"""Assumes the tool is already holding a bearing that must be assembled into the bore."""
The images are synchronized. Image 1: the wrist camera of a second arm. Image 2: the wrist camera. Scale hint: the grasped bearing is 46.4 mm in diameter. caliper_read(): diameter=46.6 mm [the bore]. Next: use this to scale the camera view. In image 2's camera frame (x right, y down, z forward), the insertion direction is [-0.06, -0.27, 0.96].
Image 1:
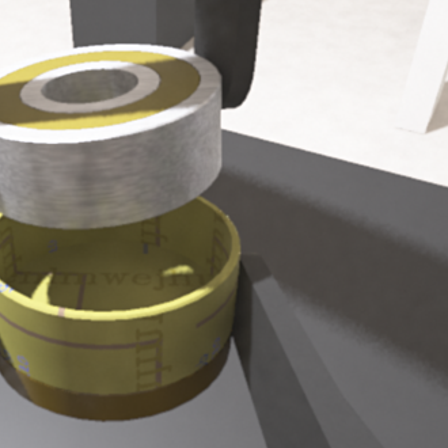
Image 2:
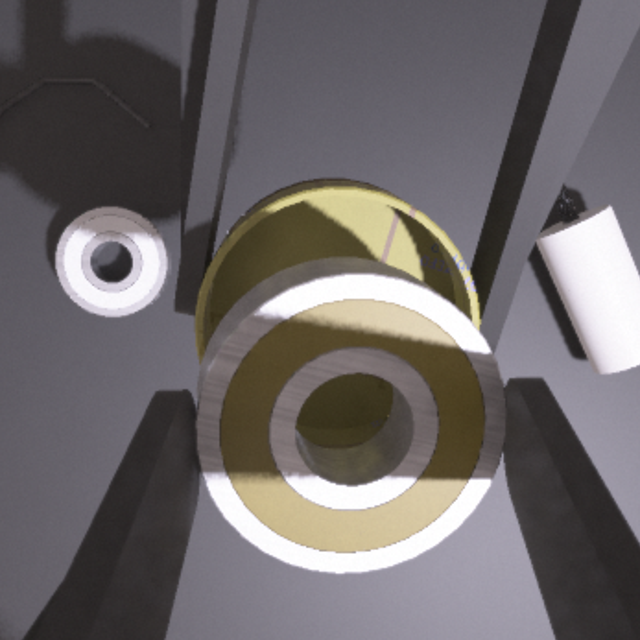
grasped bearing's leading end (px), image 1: x=99, y=163
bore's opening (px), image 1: x=108, y=235
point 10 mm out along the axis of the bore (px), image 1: x=106, y=189
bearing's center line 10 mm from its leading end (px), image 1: x=93, y=114
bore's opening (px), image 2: x=338, y=332
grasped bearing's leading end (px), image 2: x=340, y=398
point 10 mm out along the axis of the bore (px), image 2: x=342, y=346
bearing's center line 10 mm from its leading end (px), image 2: x=349, y=418
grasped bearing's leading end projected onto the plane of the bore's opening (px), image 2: x=336, y=379
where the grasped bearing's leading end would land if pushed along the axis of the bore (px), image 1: x=100, y=214
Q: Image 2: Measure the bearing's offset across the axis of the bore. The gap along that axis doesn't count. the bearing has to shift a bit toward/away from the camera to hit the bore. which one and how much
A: toward, 8.2 mm
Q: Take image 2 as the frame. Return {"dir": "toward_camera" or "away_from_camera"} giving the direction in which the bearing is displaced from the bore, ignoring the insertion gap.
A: {"dir": "away_from_camera"}
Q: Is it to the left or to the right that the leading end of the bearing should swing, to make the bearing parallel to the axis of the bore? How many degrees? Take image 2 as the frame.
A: 4 degrees right
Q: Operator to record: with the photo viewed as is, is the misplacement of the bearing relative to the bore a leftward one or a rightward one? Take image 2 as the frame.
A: Leftward
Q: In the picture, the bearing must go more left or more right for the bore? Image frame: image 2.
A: More right
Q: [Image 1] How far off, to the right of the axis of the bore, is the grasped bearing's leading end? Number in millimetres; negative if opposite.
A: -1.3
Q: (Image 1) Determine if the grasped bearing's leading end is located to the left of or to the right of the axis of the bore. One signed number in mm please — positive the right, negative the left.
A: -1.3
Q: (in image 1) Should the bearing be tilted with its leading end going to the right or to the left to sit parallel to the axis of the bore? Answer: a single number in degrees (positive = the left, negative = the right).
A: 4
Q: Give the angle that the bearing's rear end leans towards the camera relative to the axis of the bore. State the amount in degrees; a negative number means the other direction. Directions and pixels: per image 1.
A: 1
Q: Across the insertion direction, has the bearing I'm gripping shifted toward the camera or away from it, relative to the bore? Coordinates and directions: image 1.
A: It has shifted away from the camera.
